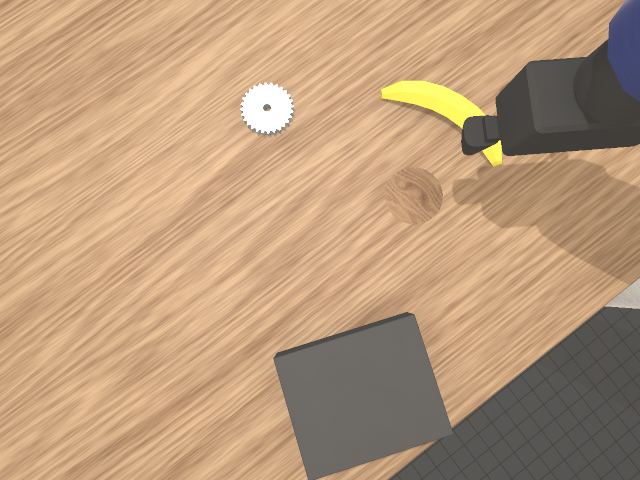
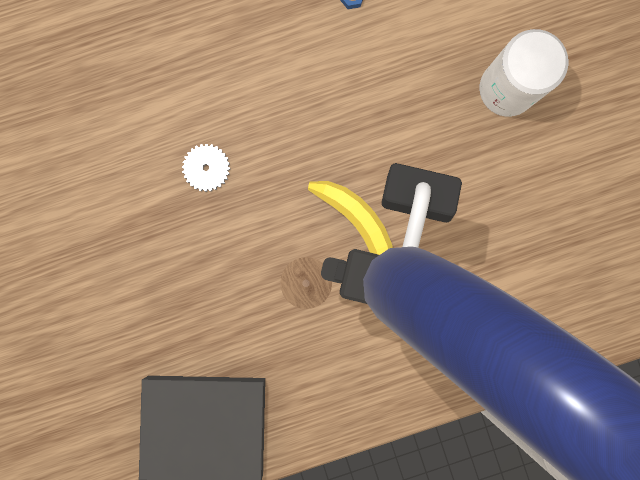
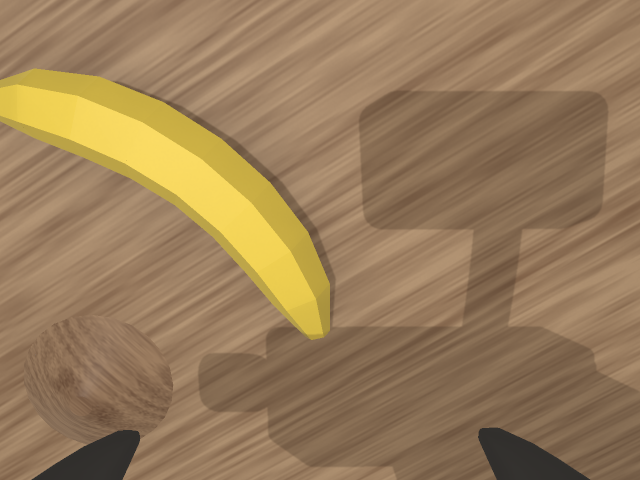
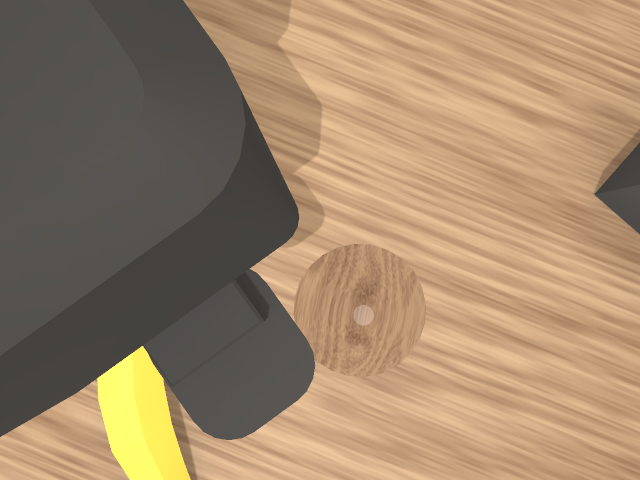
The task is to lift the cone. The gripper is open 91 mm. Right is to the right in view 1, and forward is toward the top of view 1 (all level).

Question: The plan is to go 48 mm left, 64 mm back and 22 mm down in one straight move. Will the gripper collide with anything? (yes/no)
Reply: no
